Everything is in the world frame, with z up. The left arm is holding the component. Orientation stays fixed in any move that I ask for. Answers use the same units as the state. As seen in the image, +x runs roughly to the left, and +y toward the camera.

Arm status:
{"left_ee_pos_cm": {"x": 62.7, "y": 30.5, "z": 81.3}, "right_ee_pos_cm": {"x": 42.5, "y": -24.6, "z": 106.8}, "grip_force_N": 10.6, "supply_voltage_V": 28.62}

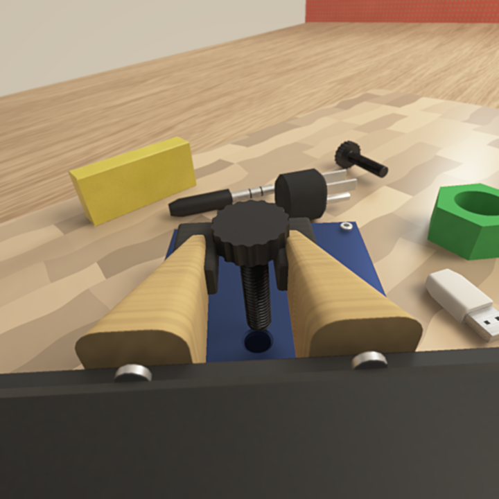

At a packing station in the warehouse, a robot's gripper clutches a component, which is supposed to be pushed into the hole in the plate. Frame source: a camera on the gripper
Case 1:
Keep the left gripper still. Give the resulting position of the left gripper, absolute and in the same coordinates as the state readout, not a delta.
{"x": 62.7, "y": 30.5, "z": 81.3}
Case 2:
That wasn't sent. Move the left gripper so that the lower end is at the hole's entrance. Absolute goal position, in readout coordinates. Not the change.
{"x": 62.8, "y": 30.8, "z": 80.8}
